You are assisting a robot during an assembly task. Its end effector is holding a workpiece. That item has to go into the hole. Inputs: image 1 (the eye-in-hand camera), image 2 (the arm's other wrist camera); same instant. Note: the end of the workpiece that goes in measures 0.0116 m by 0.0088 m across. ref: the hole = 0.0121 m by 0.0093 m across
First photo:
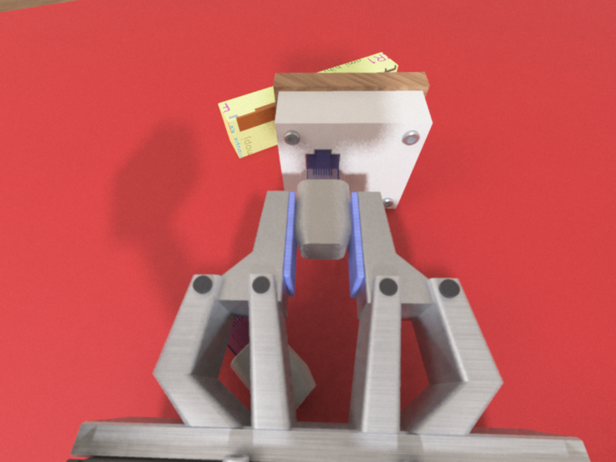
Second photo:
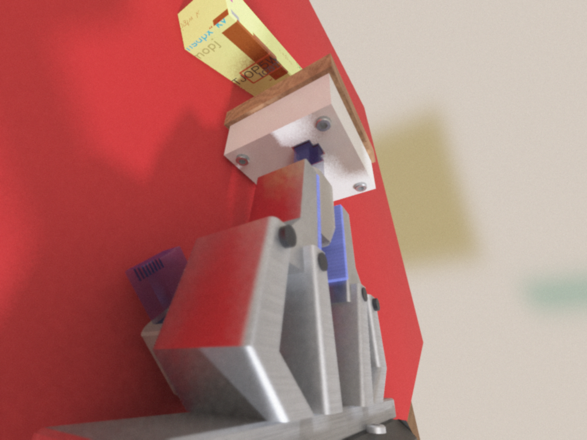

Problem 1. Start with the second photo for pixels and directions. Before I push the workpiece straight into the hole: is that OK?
Yes. It's lined up and straight, so slide it straight in.
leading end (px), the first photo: (322, 161)
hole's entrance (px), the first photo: (322, 161)
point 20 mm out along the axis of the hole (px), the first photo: (322, 203)
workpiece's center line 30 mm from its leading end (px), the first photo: (322, 227)
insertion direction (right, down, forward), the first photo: [0.03, -0.86, 0.51]
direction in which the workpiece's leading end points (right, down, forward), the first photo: [0.03, -0.86, 0.52]
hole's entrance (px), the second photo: (307, 154)
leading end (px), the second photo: (308, 154)
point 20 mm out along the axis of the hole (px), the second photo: (308, 193)
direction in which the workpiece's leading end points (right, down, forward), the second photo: [0.02, -0.86, 0.52]
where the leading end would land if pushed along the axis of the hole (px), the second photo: (308, 154)
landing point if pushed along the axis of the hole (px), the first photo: (322, 161)
